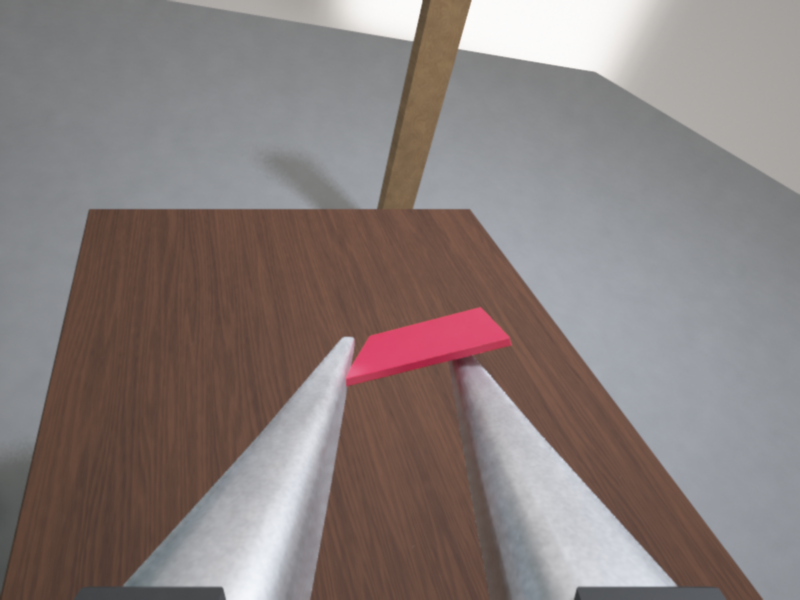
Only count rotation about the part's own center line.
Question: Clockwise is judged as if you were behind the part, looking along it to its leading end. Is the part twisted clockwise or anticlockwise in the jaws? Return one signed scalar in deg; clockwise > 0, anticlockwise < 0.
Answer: -15
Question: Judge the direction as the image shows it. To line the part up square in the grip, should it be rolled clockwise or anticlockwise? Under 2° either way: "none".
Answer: Clockwise
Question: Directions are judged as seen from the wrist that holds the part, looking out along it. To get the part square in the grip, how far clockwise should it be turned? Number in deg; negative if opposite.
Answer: 15
